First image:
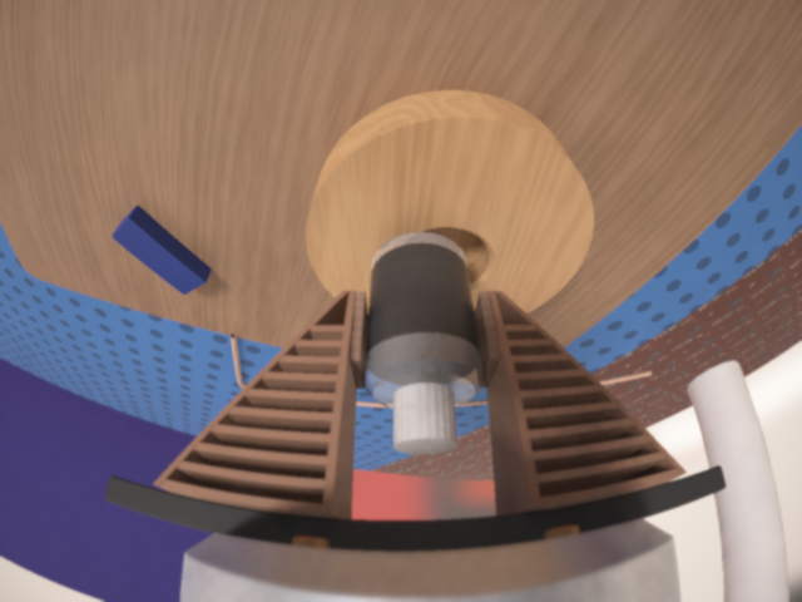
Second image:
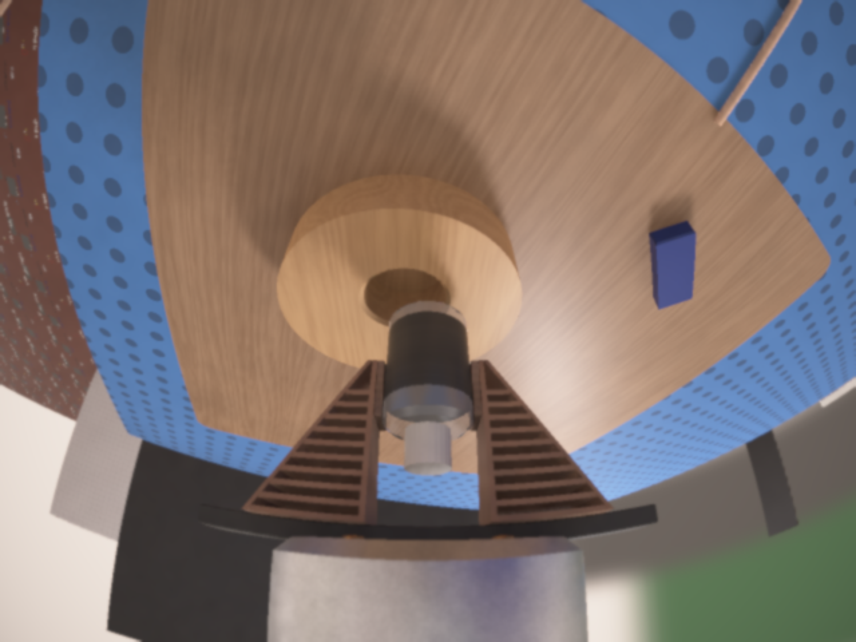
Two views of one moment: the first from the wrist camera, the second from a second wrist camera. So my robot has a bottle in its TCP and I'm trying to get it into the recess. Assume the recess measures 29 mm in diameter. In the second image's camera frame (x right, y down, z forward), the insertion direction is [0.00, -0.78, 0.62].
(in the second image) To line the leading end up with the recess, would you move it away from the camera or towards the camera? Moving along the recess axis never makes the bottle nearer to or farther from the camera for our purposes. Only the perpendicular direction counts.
towards
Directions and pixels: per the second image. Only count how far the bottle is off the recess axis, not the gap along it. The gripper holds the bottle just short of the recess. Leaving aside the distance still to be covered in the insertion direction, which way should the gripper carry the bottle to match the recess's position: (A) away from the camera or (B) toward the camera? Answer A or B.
B
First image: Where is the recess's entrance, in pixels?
[443, 266]
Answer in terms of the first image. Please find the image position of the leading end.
[419, 262]
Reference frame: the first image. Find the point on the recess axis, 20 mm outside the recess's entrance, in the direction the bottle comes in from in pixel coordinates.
[449, 319]
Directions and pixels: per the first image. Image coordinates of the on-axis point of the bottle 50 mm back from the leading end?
[425, 436]
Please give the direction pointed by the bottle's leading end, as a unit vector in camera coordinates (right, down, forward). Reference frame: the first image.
[0.00, -0.79, 0.61]
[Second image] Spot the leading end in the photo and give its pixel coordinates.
[427, 322]
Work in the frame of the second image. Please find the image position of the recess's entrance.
[404, 301]
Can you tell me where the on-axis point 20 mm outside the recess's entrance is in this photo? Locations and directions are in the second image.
[402, 349]
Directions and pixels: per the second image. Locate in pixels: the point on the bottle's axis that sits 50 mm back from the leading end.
[428, 461]
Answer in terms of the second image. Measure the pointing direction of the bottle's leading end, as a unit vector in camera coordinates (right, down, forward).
[0.00, -0.78, 0.62]
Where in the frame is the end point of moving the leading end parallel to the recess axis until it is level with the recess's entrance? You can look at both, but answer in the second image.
[427, 312]
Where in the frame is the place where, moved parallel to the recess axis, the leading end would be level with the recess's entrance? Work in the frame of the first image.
[418, 251]
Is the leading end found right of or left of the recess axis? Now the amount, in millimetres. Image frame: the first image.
left, 7.2 mm
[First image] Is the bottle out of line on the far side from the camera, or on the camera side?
On the camera side, 7.0 mm.
